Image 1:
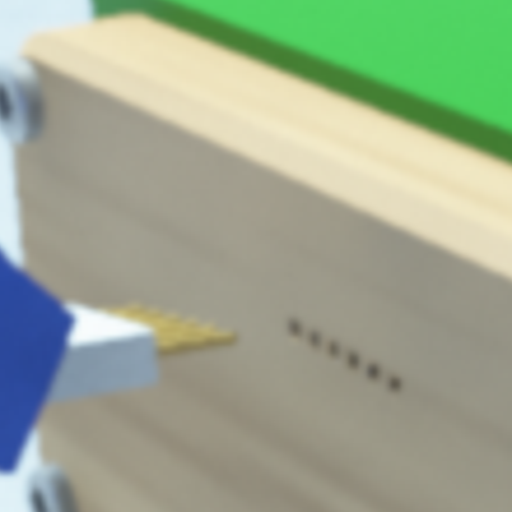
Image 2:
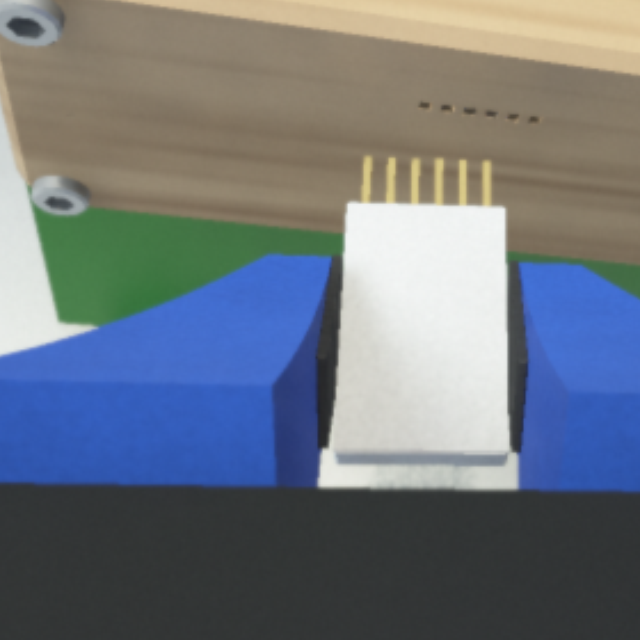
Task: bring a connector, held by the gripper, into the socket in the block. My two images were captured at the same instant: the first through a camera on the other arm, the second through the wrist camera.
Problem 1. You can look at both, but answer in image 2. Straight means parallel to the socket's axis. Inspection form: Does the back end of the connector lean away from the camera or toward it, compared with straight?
The back end leans 4° toward the camera.
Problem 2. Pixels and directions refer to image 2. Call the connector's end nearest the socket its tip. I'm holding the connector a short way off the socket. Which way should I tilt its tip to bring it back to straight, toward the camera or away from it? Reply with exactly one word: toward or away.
toward
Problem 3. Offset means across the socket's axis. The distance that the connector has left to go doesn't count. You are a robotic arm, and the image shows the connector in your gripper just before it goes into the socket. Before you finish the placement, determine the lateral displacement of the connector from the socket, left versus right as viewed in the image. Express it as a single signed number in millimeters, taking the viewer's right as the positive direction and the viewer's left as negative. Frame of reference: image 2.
-5.7 mm
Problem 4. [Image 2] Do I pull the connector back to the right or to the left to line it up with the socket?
right
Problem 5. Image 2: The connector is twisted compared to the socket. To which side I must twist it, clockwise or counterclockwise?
Clockwise
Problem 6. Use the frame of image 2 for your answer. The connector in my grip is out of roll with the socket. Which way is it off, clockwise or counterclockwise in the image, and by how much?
Counterclockwise, by 9°.
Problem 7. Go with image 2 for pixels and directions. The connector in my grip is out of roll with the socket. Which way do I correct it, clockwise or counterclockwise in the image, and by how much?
Clockwise, by 9°.
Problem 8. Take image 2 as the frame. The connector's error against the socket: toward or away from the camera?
Toward
